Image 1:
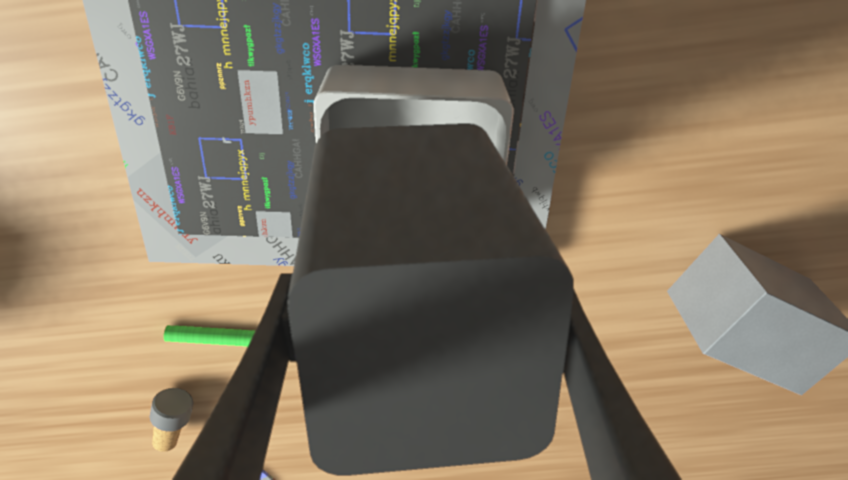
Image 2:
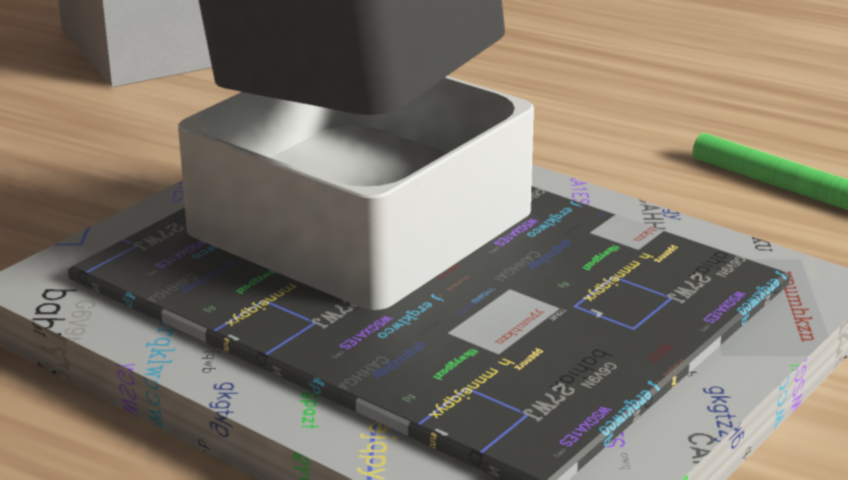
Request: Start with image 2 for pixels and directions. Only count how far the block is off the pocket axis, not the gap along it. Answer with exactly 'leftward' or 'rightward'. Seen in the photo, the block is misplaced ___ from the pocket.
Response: rightward
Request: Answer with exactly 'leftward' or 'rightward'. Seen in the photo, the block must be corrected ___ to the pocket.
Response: leftward
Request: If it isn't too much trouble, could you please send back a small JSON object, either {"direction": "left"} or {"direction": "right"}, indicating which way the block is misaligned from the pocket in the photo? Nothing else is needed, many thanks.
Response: {"direction": "right"}
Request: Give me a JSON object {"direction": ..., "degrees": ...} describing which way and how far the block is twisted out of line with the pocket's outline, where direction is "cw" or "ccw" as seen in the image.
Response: {"direction": "ccw", "degrees": 2.8}
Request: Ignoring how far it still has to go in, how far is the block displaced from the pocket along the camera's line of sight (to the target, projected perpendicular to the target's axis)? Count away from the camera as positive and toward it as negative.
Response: -1 mm
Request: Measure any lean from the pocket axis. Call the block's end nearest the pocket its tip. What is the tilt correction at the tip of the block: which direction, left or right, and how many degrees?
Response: Left, 6.6°
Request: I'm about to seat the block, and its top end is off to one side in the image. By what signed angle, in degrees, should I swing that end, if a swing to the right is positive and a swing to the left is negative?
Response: 6.6°
